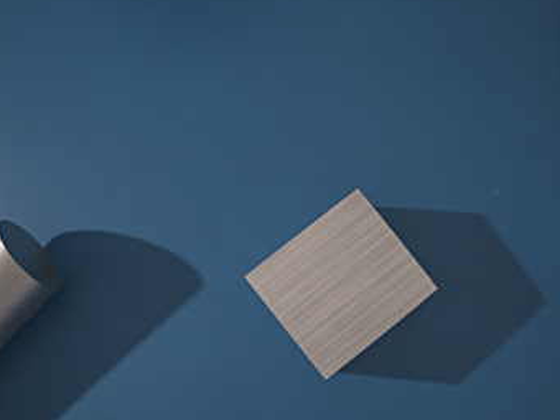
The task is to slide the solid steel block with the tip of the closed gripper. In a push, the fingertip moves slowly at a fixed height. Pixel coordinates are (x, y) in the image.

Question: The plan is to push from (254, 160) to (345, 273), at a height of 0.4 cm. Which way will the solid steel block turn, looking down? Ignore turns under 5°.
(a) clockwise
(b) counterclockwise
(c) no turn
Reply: a
